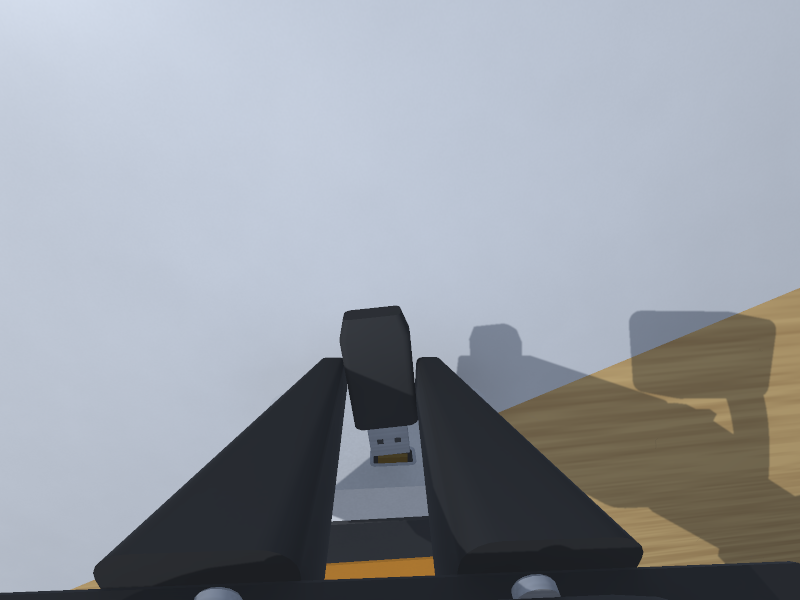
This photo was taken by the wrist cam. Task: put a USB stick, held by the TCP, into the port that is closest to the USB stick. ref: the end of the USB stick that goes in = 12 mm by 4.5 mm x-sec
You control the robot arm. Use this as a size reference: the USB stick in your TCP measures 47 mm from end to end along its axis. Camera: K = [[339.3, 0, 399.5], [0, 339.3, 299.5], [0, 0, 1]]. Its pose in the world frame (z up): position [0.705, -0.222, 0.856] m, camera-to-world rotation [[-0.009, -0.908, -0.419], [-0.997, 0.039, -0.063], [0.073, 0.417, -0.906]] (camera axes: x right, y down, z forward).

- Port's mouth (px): [392, 456]
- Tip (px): [390, 449]
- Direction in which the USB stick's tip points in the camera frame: [0.09, 0.92, 0.37]
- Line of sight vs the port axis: 41 deg
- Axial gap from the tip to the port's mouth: 3.5 mm
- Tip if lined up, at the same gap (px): [393, 448]
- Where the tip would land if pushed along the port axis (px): [390, 457]
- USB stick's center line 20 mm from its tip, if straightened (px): [391, 399]
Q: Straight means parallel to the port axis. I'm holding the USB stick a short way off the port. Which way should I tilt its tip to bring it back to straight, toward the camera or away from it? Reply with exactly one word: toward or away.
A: away
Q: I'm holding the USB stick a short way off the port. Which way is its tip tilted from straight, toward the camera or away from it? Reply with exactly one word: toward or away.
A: toward
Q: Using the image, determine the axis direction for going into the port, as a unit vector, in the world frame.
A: [-1.00, 0.04, 0.00]
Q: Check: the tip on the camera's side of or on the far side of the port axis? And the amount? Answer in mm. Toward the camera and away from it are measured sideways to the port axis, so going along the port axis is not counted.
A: Camera's side, 0.4 mm
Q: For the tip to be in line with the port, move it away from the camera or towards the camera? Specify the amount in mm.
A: Away, 0.4 mm
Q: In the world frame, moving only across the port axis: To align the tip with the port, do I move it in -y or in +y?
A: -y
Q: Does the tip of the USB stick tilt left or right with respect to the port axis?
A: Right
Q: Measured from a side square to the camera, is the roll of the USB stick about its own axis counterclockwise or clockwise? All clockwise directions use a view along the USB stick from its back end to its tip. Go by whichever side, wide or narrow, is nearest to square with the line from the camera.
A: Clockwise
